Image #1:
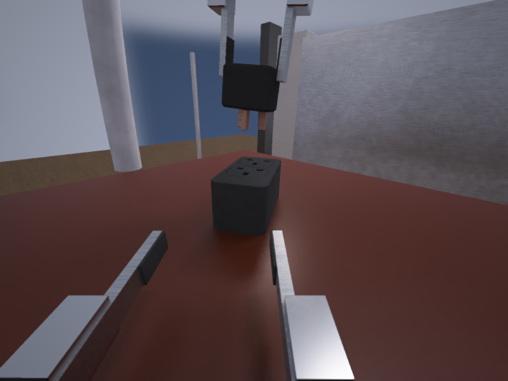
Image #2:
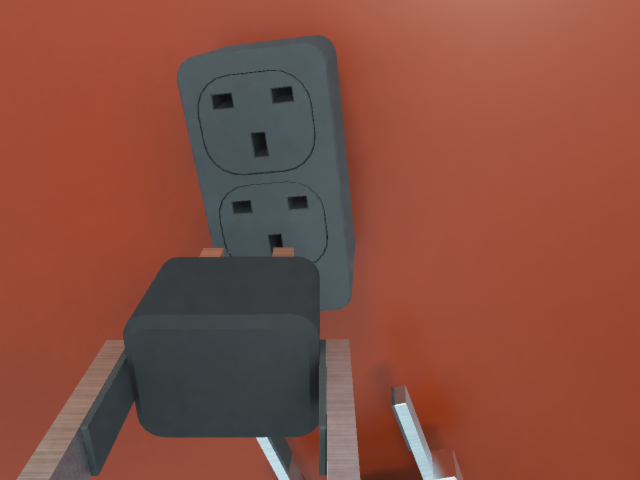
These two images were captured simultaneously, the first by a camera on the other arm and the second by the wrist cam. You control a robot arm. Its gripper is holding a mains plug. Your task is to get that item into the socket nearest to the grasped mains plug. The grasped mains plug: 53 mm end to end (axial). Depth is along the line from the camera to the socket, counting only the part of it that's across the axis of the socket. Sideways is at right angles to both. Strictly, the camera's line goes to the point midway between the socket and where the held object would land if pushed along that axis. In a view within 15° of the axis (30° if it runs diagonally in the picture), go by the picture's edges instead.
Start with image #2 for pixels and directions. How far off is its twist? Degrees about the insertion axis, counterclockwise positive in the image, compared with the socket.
-6
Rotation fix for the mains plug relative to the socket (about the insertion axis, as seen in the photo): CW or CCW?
CCW
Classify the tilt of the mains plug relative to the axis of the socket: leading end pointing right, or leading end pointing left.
Left
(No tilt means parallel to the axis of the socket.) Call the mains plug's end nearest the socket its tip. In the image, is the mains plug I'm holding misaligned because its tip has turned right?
No
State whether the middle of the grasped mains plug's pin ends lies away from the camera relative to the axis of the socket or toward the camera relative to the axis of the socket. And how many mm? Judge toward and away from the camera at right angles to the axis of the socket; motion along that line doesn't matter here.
0 mm
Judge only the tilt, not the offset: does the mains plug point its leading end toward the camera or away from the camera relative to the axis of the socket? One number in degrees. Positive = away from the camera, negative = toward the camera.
2
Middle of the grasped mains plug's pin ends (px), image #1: (247,129)
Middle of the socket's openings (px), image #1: (247,171)
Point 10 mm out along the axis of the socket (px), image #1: (247,162)
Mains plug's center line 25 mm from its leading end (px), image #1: (250,101)
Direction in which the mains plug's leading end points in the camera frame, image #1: [-0.10, 0.91, 0.39]
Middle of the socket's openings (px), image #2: (273,227)
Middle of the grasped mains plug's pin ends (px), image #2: (251,279)
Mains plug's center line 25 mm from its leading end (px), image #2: (240,321)
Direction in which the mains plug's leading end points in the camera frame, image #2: [0.01, -0.40, 0.92]
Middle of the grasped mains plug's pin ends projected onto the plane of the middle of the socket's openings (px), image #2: (273,228)
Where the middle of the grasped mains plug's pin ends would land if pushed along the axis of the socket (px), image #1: (247,171)
